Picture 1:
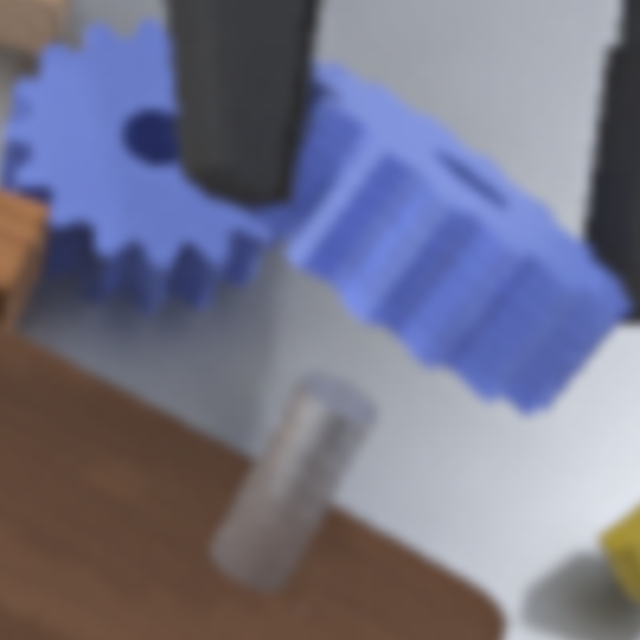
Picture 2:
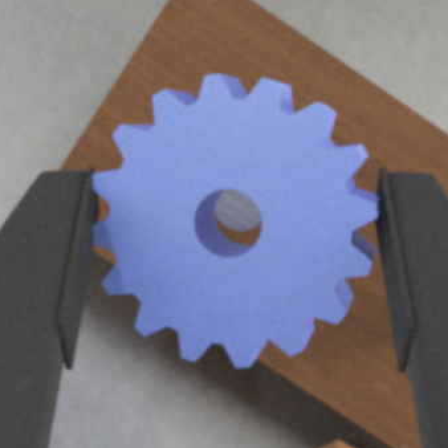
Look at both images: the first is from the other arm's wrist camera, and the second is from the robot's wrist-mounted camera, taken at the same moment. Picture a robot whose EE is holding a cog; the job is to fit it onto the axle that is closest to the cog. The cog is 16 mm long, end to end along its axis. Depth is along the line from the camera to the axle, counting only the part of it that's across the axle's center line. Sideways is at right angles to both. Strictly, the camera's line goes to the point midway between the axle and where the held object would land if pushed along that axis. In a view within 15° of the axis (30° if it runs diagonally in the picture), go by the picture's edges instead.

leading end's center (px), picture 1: [391, 283]
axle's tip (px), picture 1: [340, 396]
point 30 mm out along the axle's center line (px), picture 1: [452, 186]
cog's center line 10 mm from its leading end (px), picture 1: [441, 218]
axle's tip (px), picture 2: [240, 203]
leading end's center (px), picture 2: [245, 214]
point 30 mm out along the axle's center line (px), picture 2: [241, 219]
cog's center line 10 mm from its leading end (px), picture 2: [234, 219]
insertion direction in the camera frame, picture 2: [0.01, -0.13, 0.99]
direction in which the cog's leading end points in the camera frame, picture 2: [0.20, -0.12, 0.97]
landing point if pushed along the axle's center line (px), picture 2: [244, 206]
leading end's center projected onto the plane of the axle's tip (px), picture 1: [333, 392]

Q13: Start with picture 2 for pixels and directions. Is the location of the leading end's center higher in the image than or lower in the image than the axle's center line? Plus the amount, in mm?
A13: lower, 0.6 mm

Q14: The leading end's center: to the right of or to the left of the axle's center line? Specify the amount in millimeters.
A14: right, 0.7 mm

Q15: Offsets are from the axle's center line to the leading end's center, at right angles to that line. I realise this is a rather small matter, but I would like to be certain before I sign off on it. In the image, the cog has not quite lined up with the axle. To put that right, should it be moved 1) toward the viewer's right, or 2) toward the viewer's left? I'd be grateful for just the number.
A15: 2

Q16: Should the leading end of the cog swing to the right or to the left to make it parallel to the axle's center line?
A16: left

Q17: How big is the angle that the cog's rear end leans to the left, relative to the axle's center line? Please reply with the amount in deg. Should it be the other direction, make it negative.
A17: 10.7

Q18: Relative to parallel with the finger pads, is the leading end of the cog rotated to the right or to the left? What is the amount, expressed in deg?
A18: right, 10.7°

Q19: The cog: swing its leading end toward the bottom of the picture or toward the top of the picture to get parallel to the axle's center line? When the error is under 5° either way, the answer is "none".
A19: none
